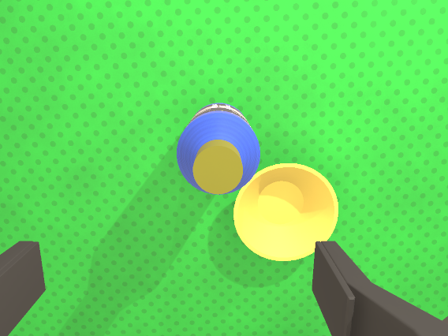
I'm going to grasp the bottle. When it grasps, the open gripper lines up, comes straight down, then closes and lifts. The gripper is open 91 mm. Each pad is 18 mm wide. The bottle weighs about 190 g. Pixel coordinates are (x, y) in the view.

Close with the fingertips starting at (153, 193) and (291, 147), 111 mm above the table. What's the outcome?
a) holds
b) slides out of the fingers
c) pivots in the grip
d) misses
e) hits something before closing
a
